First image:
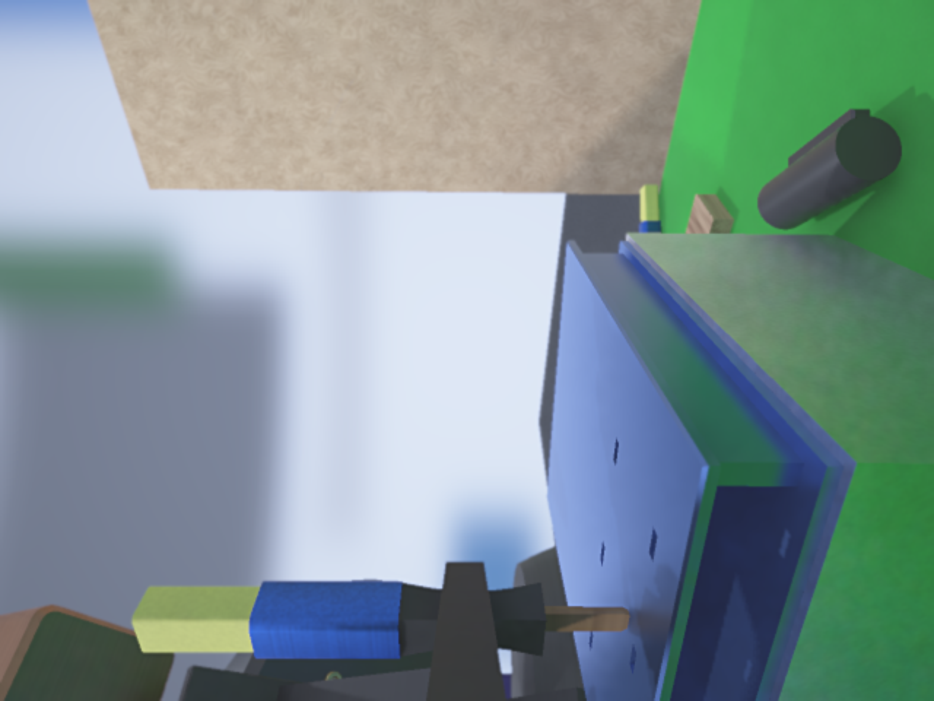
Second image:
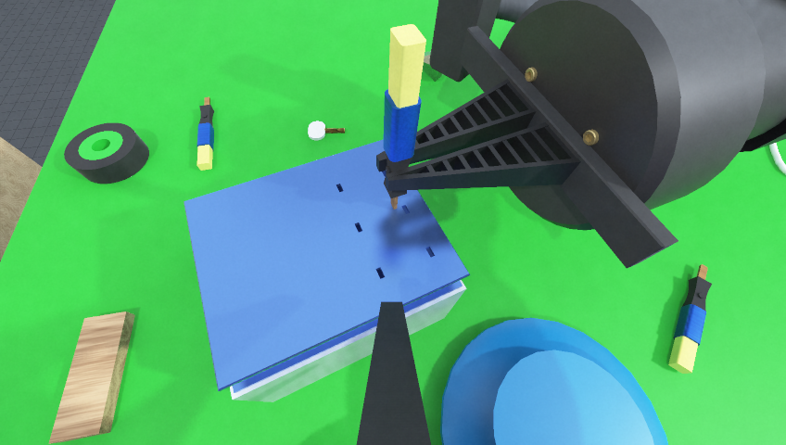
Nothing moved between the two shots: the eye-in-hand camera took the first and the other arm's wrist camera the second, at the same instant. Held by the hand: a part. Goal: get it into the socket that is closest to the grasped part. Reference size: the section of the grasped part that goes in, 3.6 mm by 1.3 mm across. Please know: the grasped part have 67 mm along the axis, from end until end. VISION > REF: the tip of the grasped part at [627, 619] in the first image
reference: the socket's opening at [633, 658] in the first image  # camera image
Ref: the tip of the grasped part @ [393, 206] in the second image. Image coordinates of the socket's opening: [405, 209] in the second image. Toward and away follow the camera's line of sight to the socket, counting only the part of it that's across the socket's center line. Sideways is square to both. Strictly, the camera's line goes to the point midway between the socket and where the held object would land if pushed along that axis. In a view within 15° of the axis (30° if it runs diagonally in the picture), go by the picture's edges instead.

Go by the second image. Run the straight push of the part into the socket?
No. Turn the part 3.3 deg counterclockwise, as seen from its rear end. Move the part 5 mm right and 1 mm to the near side. Then push it straight in.
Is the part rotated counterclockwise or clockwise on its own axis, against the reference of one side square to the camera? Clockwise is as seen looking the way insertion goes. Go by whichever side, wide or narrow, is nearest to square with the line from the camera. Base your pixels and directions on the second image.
counterclockwise
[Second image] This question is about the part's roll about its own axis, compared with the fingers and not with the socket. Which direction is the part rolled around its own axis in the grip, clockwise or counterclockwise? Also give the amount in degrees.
Unclear from this view: somewhere between 4.0 deg clockwise and 27.0 deg counterclockwise. A closer look or another angle would help.
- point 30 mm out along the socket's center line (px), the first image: [413, 658]
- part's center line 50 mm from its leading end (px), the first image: [270, 618]
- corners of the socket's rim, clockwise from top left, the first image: [633, 642], [636, 653], [632, 674], [629, 663]
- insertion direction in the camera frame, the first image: [1.00, 0.01, 0.01]
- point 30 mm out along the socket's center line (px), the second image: [413, 157]
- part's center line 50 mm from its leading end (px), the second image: [402, 101]
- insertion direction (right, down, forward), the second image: [-0.04, 0.50, 0.86]
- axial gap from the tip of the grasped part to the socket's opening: 0 mm
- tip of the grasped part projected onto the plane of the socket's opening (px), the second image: [393, 206]
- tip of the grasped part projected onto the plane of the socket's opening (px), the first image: [628, 619]
